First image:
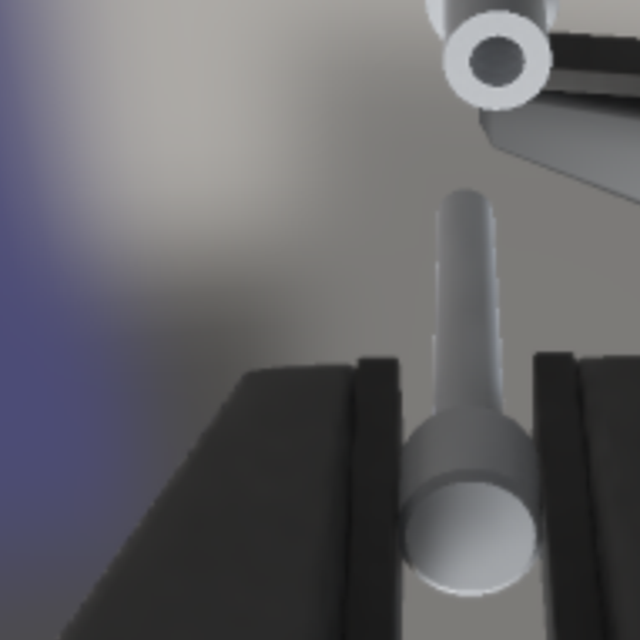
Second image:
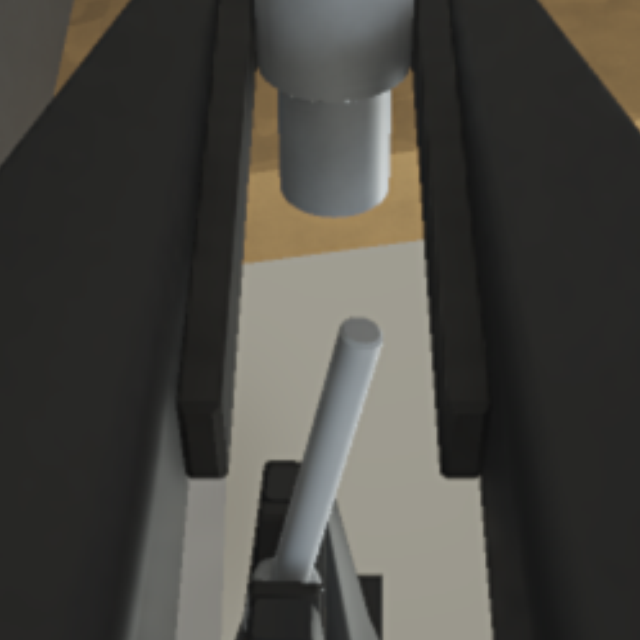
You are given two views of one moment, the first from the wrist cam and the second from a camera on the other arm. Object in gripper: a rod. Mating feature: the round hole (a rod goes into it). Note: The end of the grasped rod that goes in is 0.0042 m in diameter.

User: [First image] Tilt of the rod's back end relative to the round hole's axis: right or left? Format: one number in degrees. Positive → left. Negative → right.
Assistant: 0

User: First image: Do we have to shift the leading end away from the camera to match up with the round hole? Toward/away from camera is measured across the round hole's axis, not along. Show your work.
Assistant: The first image: leading end at (465, 213), round hole at (497, 61)
The second image: leading end at (362, 330), round hole at (334, 183)
Let g be the gap along the axis, d the offset away from the first image's camera, and s the offset to the right in the first image
s ≈ -3.2 mm
In the first image it looks 11.0 mm out along the axis: 0.46 g + 0.89 d + 0.02 s = 11.0
In the second image it looks 13.6 mm out along the axis: 0.79 g + 0.04 d + 0.61 s = 13.6
Solving: g = 19.6 mm, d = 2.3 mm
Final answer: no

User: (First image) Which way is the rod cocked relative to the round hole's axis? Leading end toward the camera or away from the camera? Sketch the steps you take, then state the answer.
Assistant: Leading end at (465, 213)
30 mm back along its center line: (468, 392)
If it were straight, that would be at (474, 472)
The difference has a component of 74.3 px toward the camera
At about 12.54 px/mm, that's 74.3 / 12.54 = 5.9 mm
Its back end leans asin(5.9 / 30) = 11° that way, so its leading end points away from the camera
Final answer: away

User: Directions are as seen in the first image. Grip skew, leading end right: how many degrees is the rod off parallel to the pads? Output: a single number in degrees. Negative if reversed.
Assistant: 0

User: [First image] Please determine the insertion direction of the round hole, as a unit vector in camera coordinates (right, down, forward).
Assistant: [-0.03, -0.66, 0.75]

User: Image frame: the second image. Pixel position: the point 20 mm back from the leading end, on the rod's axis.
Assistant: (321, 470)

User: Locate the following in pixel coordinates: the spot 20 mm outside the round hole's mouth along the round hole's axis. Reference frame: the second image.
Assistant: (334, 358)

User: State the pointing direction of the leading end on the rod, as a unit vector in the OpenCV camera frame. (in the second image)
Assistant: [0.20, -0.81, -0.55]

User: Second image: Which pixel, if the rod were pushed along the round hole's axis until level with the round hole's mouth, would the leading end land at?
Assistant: (365, 161)

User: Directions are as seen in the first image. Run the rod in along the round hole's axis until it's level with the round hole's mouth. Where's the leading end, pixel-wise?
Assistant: (461, 89)
